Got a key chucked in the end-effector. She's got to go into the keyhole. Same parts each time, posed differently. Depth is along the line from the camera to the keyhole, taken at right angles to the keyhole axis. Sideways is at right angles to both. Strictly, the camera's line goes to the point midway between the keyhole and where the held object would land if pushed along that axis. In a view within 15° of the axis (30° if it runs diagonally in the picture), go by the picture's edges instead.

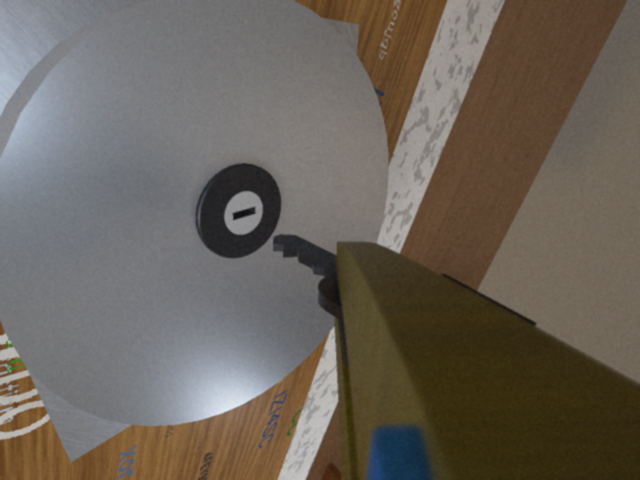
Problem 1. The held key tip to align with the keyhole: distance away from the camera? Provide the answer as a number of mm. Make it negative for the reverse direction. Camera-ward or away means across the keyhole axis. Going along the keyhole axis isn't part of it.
3
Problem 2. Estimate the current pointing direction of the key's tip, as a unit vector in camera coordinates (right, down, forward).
[-0.71, -0.33, 0.62]

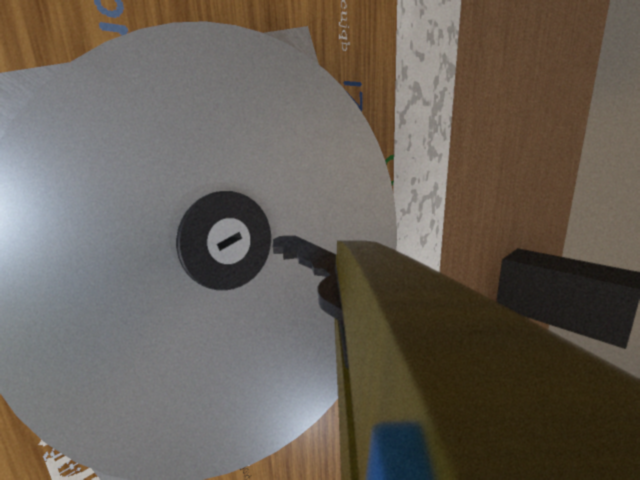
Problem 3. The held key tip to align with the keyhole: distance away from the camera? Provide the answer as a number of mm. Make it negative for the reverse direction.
-3
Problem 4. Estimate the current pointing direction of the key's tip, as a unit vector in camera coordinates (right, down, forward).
[-0.71, -0.30, 0.64]

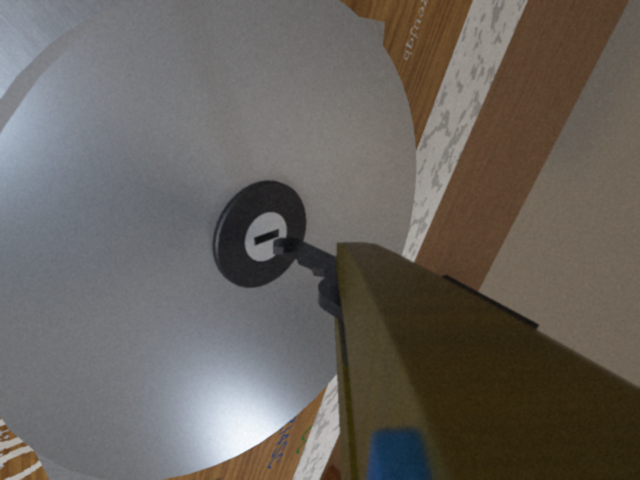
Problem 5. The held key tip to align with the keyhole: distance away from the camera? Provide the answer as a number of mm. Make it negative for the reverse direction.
0
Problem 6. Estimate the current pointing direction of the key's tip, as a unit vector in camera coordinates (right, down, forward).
[-0.71, -0.30, 0.64]

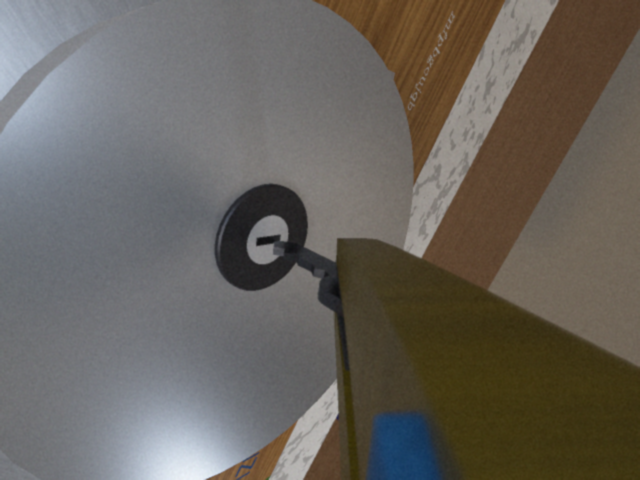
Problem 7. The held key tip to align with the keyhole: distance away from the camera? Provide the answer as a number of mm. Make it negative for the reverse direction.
0
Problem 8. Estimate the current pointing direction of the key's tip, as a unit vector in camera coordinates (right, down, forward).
[-0.71, -0.31, 0.63]

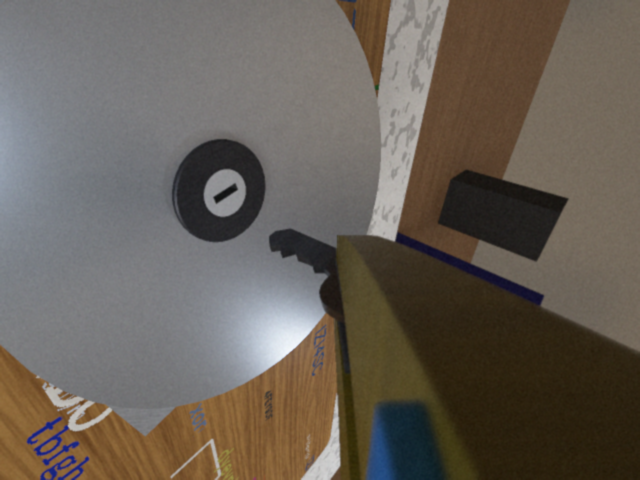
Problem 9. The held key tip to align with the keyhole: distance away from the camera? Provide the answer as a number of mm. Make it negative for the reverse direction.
-3
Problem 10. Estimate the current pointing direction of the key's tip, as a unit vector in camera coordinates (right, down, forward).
[-0.74, -0.31, 0.59]

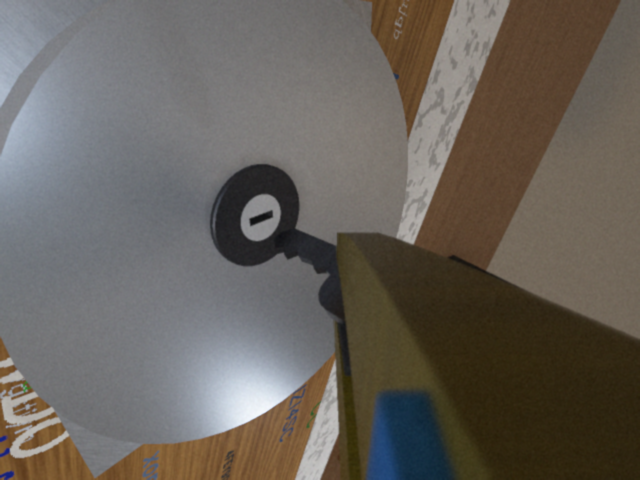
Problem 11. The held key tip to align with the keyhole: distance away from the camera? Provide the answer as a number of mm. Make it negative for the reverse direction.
1
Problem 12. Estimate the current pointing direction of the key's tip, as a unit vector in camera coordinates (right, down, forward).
[-0.69, -0.28, 0.67]

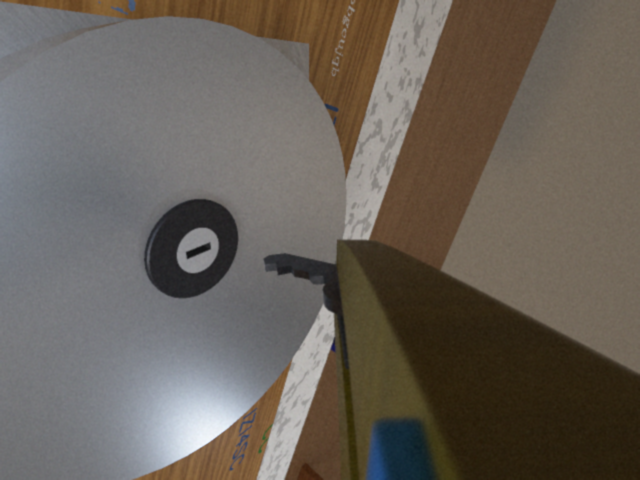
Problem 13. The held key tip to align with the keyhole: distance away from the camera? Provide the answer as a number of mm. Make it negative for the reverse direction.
-1
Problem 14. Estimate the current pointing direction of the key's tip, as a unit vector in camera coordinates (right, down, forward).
[-0.81, -0.13, 0.57]

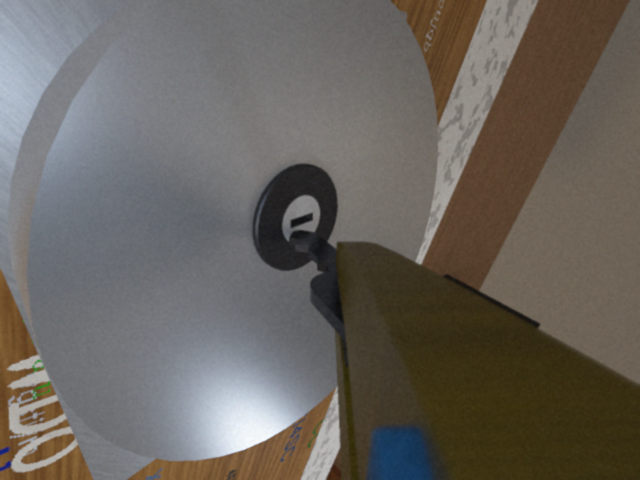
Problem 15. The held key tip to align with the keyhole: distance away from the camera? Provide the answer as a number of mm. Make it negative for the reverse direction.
0
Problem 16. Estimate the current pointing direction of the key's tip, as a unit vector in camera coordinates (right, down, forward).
[-0.50, -0.39, 0.77]
